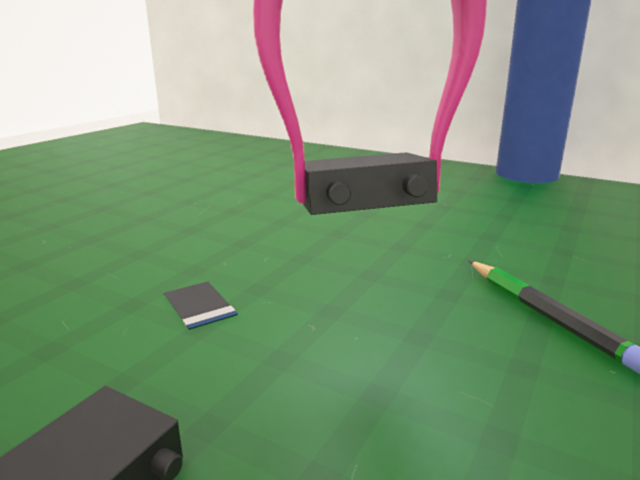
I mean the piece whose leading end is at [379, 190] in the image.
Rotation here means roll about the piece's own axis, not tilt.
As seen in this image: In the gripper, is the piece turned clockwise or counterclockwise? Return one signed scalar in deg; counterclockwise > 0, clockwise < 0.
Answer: 3

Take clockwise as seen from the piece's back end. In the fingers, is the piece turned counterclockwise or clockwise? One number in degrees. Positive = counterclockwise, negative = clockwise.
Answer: -3

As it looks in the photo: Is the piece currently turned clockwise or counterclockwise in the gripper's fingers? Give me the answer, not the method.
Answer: Counterclockwise

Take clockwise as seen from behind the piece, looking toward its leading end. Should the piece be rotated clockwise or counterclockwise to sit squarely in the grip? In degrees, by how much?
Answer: Counterclockwise, 3 degrees

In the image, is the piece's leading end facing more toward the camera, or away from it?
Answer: Toward
